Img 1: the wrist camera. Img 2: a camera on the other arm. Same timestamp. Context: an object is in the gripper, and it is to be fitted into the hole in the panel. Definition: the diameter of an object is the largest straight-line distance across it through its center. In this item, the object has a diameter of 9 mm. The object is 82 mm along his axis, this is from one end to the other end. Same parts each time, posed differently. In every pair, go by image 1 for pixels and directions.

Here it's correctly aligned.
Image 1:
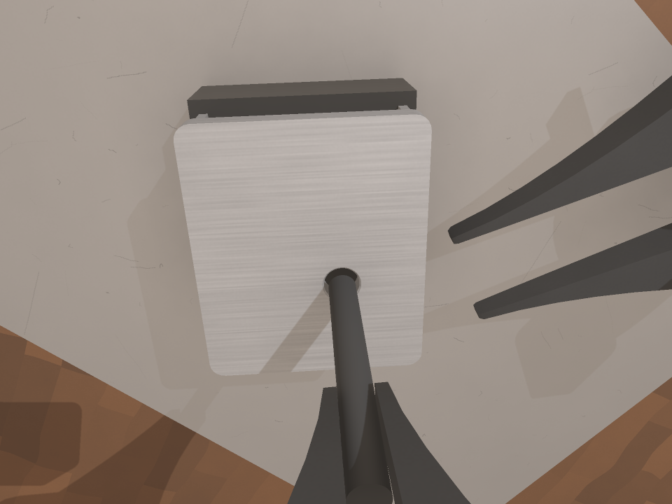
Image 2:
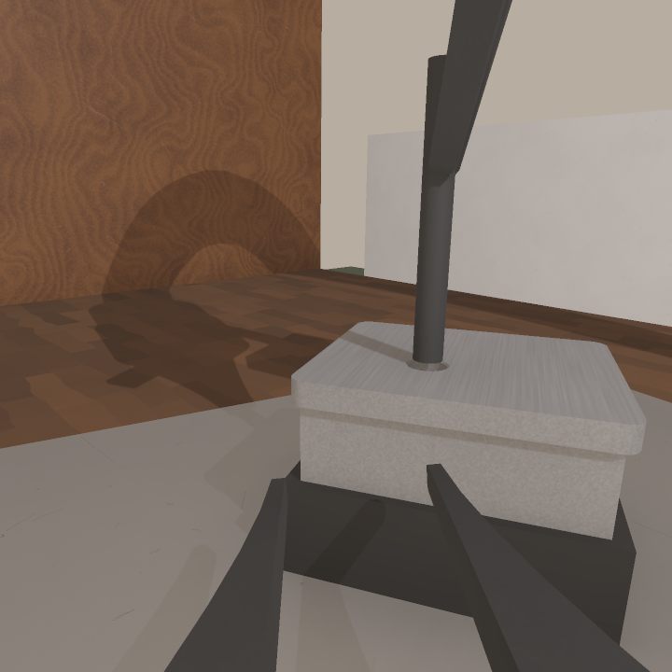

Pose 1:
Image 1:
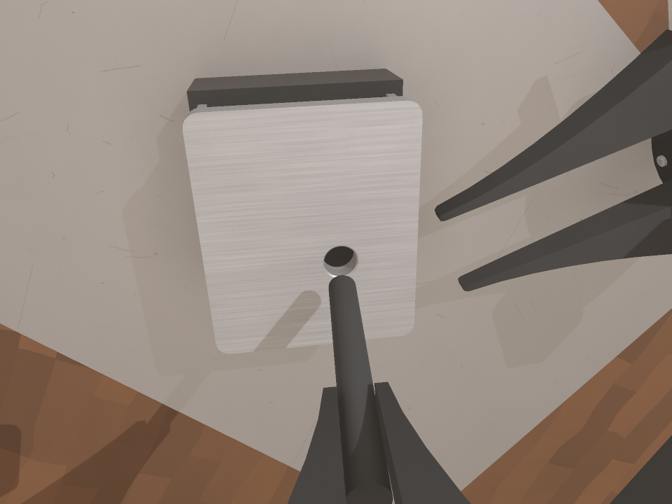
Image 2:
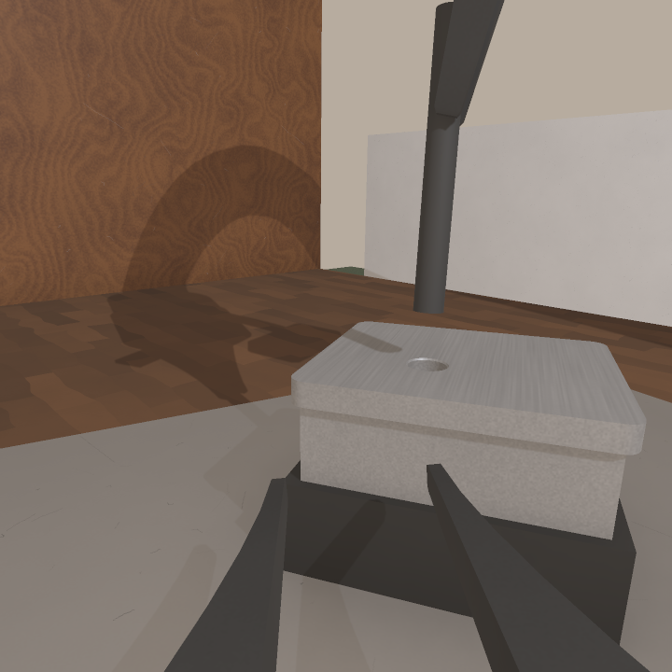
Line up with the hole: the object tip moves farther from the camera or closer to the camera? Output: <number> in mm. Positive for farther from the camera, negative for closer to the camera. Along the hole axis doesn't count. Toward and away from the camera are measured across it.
-0.5
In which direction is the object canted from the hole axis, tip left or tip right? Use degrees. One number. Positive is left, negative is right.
-4.3
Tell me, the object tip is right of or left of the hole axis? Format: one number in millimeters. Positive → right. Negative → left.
-2.0
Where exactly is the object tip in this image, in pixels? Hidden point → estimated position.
(342, 287)
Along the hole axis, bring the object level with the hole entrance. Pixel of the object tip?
(335, 264)

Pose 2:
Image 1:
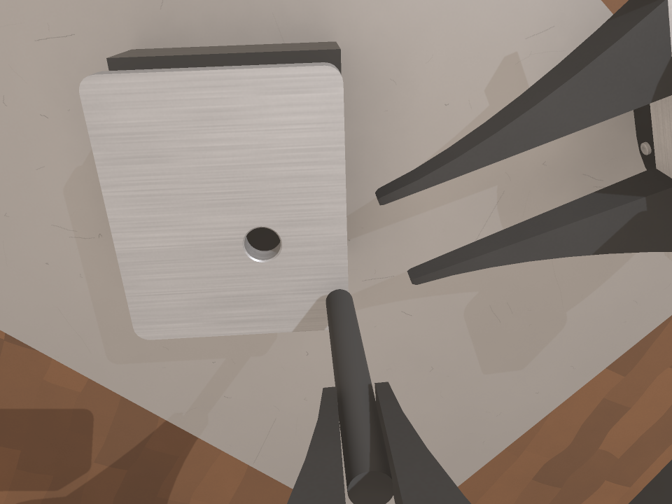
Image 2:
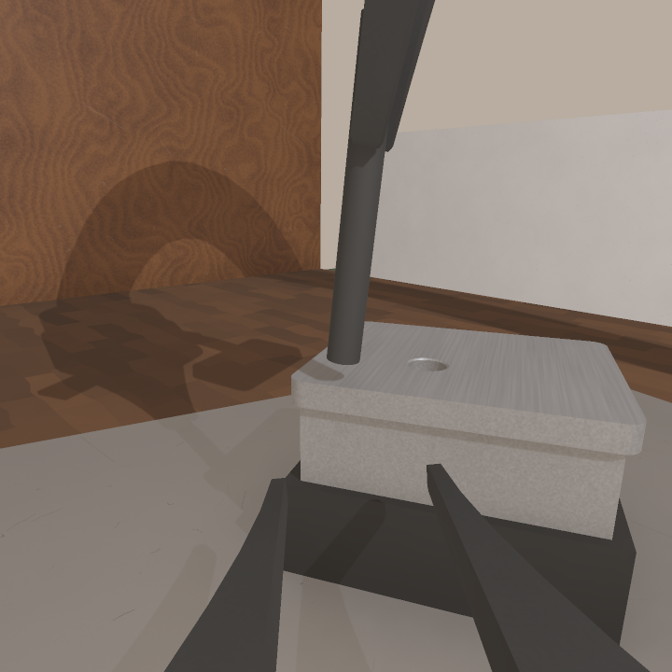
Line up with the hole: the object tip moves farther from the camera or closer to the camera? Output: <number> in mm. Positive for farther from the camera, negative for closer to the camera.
-17.3
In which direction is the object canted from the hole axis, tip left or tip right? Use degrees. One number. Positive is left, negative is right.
0.6
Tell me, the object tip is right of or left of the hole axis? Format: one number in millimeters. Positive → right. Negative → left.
25.4
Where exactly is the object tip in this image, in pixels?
(339, 301)
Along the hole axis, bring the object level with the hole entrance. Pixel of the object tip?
(338, 291)

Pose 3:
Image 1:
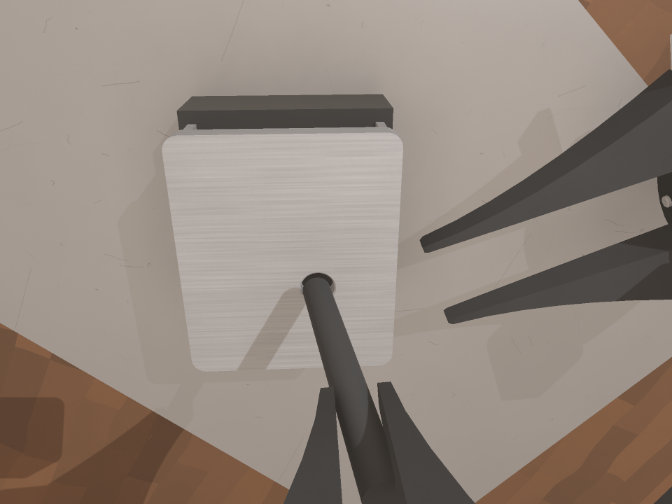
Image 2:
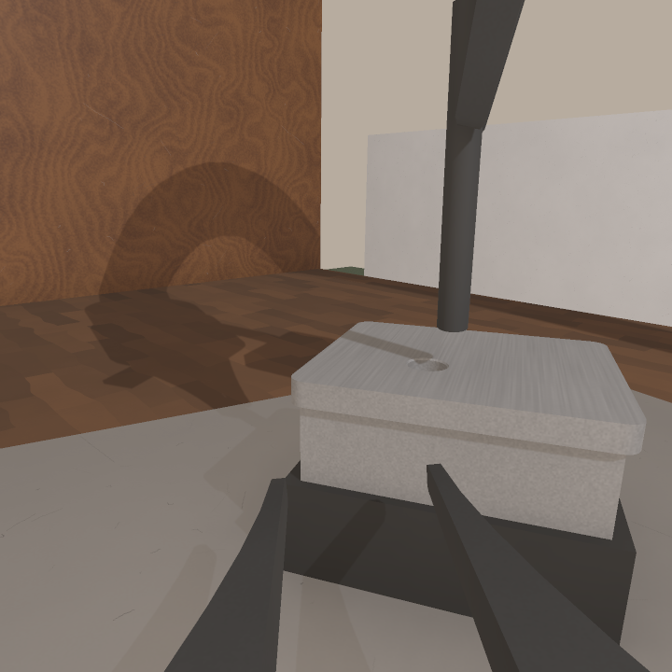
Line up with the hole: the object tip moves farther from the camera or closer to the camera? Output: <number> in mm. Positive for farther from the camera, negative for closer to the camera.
6.5
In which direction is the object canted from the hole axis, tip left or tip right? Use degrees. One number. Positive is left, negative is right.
8.0
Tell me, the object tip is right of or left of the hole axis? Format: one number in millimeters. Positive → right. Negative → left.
-0.5
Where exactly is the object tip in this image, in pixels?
(316, 289)
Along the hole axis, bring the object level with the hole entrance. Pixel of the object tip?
(315, 272)
